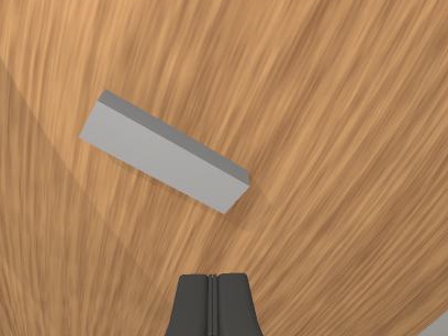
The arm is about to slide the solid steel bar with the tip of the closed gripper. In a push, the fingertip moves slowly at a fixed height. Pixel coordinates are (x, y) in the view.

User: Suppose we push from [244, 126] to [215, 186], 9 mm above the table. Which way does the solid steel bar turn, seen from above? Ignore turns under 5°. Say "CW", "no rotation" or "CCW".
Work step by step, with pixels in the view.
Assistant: In the view, it goes mostly down.
The center of mass is at [166, 154].
The push's line passes right of the center of mass.
Pushing down, right of the center of mass, turns it clockwise.
Answer: CW
